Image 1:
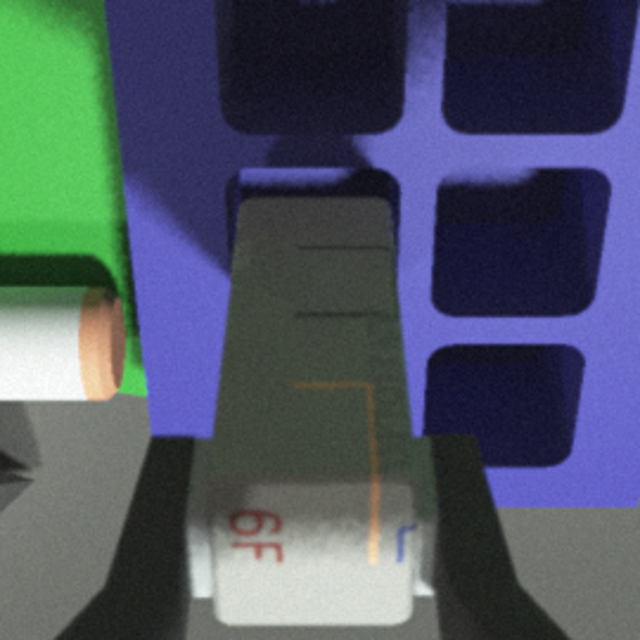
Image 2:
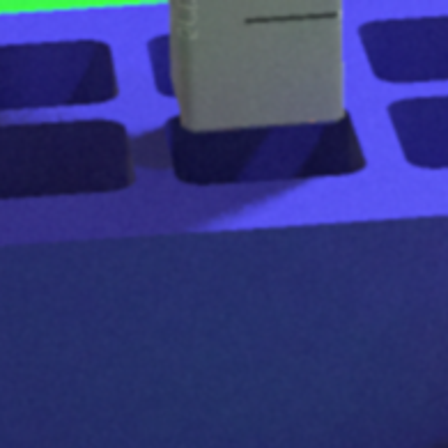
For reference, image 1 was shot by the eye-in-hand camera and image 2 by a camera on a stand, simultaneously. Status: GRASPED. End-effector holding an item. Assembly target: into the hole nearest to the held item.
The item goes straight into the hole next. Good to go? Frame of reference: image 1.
Yes. It's lined up and straight, so slide it straight in.

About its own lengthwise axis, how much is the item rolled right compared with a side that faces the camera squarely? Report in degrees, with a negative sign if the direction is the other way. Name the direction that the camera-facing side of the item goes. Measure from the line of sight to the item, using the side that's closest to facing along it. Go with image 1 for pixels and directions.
-1
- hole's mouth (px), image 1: [313, 245]
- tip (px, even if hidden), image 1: [315, 261]
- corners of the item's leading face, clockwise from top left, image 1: [243, 200], [385, 200], [382, 319], [249, 319]
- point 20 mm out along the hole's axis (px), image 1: [313, 312]
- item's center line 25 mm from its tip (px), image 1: [314, 351]
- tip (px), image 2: [256, 99]
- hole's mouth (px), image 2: [263, 143]
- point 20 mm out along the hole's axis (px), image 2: [260, 10]
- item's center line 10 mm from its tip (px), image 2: [254, 32]
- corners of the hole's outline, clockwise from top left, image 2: [161, 114], [345, 101], [371, 174], [177, 187]
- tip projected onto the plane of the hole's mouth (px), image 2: [257, 143]
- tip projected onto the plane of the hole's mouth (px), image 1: [315, 240]
